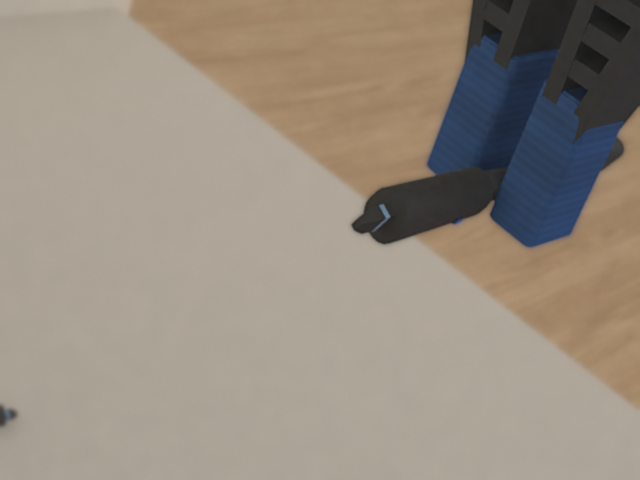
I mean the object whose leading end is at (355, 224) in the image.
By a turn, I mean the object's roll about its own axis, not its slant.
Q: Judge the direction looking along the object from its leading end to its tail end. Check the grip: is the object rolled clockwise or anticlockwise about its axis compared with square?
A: Clockwise
